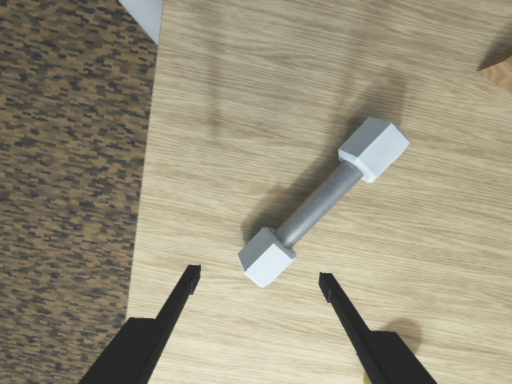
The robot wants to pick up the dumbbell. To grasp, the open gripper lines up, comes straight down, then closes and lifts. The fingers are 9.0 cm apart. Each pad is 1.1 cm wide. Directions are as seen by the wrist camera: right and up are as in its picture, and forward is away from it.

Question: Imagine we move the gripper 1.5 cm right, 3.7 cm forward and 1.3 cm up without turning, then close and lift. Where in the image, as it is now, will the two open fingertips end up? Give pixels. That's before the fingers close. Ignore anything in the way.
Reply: [227, 242] and [323, 248]

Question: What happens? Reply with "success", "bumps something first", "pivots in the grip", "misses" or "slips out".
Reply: slips out

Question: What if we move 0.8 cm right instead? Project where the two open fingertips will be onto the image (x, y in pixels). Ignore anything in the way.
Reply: [211, 271] and [329, 277]

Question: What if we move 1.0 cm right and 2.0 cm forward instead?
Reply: [219, 262] and [324, 268]
